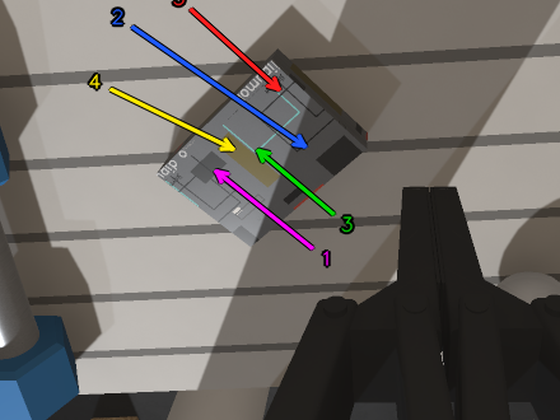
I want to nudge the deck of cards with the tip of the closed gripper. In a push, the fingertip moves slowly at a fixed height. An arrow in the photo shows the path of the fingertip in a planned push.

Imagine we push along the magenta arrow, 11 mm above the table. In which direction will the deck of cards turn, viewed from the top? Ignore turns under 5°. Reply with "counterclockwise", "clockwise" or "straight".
clockwise
